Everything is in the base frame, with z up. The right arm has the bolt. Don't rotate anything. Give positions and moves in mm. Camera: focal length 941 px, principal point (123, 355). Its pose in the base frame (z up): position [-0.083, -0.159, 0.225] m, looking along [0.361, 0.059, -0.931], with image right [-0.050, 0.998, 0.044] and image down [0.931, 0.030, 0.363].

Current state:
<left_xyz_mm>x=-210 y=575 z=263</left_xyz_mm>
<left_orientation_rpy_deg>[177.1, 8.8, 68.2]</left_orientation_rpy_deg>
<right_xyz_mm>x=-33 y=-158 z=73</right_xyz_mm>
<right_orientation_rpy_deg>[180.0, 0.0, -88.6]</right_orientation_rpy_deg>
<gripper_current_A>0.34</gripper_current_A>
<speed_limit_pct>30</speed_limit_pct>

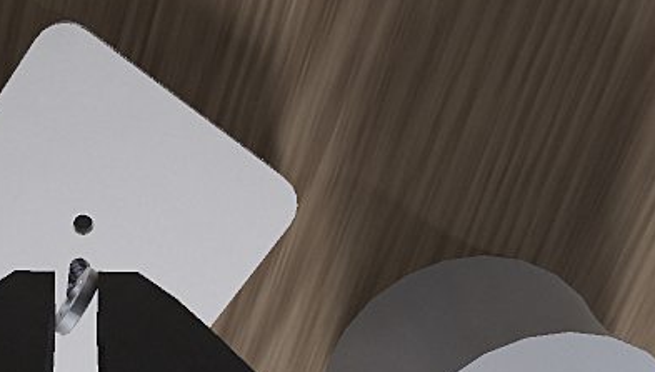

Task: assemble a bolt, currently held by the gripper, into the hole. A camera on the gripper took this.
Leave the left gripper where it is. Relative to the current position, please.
x=0 y=0 z=0
